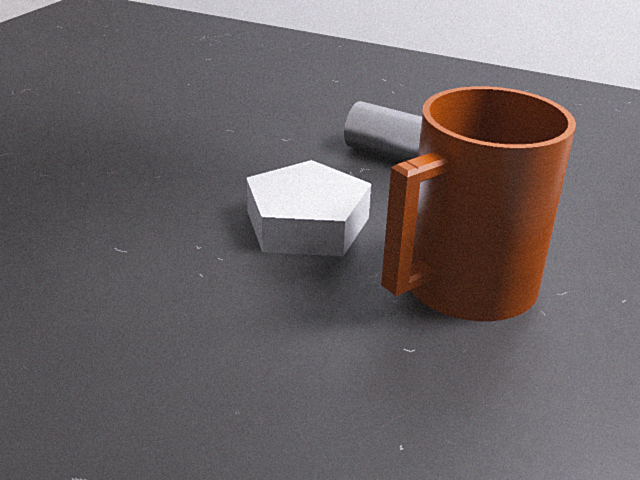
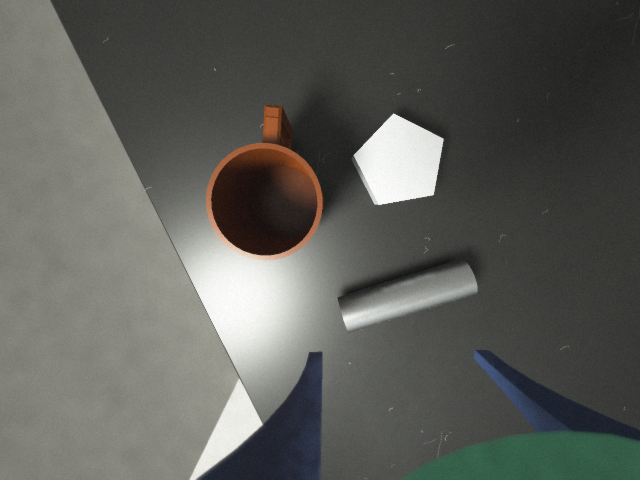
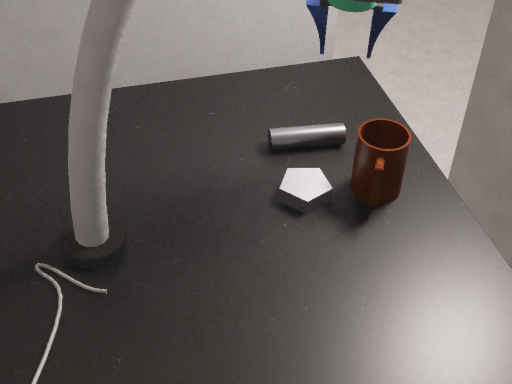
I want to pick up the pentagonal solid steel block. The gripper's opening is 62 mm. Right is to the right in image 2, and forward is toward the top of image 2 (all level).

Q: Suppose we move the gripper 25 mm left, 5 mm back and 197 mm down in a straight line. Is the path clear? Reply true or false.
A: false
